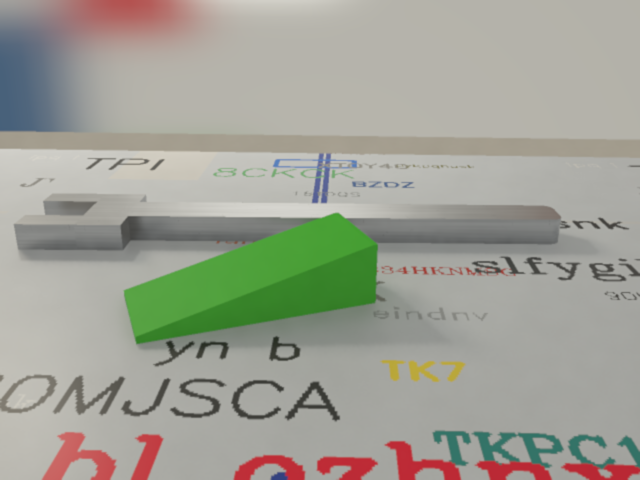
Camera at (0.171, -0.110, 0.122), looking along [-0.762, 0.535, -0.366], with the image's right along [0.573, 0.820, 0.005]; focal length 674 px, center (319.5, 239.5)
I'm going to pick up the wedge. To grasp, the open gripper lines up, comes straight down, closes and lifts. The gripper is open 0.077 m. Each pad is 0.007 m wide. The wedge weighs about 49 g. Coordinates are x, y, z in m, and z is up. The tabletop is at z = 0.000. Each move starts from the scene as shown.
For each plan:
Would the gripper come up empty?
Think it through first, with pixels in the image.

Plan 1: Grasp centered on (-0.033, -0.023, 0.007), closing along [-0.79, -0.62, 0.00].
Open fingertips: (99, 302) and (292, 332)
Their height above the table: 0.007 m
Way in: clear.
The fingers overlap it by 0.002 m from their tips.
They meet a corner or a slope.
That's too steep for friction to hold.
Answer: Yes.

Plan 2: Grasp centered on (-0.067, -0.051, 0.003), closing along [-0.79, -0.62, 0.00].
Open fingertips: (0, 296) and (176, 324)
Their height above the table: 0.003 m
Way in: a finger hits the wedge at (195, 310).
Answer: Yes.

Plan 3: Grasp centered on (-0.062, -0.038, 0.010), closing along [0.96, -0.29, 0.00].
Open fingertips: (116, 252) and (125, 338)
Their height above the table: 0.010 m
Way in: clear.
Between the pads: nothing. They close 0.007 m short of it.
Answer: Yes.

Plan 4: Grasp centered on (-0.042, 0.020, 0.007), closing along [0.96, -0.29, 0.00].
Open fingertips: (257, 245) and (306, 323)
Their height above the table: 0.007 m
Way in: clear.
The fingers overlap it by 0.011 m from their tips.
Width at the pads: 0.040 m
Once gripped, the pads press on it head-on.
Weight: about 49 g
Center of mass: (277, 275), 0.000 m horizontally from the middle of where it's gripped
The pads can hold that.
Answer: No.

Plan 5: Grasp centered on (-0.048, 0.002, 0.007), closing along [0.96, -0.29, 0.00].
Open fingertips: (216, 249) and (254, 330)
Their height above the table: 0.007 m
Way in: clear.
The fingers overlap it by 0.007 m from their tips.
Width at the pads: 0.039 m
Once gripped, the pads press on it head-on.
Weight: about 49 g
Center of mass: (277, 275), 0.019 m horizontally from the middle of where it's gripped
The pads can hold that.
Answer: No.
